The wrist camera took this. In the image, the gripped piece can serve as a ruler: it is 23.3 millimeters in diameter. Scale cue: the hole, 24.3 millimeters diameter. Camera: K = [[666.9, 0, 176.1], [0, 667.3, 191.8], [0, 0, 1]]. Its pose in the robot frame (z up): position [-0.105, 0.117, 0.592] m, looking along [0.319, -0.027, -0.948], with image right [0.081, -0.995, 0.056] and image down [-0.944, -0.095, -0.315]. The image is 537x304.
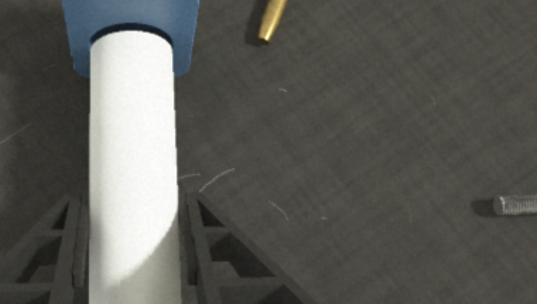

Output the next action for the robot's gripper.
It's lined up and straight, so slide it straight in.
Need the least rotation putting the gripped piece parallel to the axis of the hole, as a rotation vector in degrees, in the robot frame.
[0, 0, 0]
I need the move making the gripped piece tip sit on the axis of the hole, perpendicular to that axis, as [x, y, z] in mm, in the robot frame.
[0.0, 0.0, 0.2]
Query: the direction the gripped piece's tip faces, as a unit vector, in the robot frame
[0.99, 0.12, 0.00]
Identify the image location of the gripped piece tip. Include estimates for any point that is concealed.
(131, 53)
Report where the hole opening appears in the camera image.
(131, 46)
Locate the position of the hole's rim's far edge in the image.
(131, 67)
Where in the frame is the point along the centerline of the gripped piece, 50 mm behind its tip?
(134, 221)
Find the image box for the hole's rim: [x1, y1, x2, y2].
[88, 22, 173, 66]
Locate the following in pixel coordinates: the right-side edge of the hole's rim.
(173, 46)
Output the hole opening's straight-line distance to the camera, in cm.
19.6 cm
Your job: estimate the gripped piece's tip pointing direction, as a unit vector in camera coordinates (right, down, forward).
[-0.04, -0.95, 0.31]
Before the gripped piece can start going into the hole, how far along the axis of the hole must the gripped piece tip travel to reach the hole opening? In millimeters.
2 mm
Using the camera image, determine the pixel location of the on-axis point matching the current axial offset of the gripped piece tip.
(131, 52)
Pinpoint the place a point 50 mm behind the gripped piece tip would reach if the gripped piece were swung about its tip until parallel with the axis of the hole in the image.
(133, 221)
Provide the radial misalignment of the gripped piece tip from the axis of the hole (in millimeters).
0 mm
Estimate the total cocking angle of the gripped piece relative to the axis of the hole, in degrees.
0.1°
